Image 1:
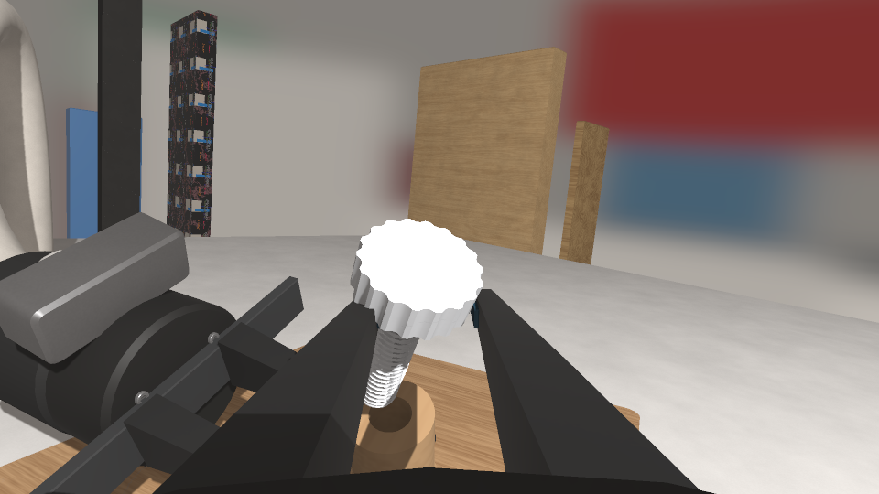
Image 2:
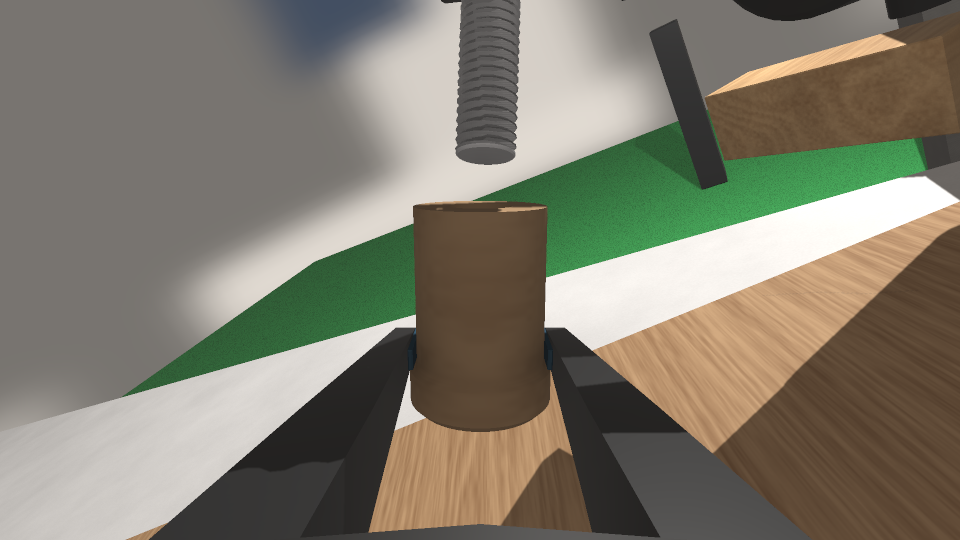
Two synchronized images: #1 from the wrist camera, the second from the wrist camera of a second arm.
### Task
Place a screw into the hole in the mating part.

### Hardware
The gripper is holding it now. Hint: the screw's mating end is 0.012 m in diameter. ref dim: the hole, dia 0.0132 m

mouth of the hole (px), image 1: (390, 413)
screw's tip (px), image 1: (376, 390)
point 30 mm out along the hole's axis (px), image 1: (385, 340)
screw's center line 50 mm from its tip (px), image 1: (417, 273)
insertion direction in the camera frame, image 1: [-0.01, 0.84, 0.54]
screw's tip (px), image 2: (485, 156)
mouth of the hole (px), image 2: (480, 205)
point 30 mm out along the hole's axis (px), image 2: (480, 47)
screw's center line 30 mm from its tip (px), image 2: (490, 8)
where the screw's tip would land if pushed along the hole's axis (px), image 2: (485, 207)
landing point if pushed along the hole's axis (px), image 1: (378, 412)
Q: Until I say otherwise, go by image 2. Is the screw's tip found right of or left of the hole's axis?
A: right
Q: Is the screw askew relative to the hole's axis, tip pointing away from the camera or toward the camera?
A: toward
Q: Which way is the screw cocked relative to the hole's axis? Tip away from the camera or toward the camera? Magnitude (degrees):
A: toward, 17 deg
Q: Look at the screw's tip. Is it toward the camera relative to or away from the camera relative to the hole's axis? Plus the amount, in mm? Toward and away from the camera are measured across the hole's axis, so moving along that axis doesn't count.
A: toward, 3.6 mm
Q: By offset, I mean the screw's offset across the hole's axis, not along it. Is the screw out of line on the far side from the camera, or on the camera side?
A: On the camera side, 3.6 mm.
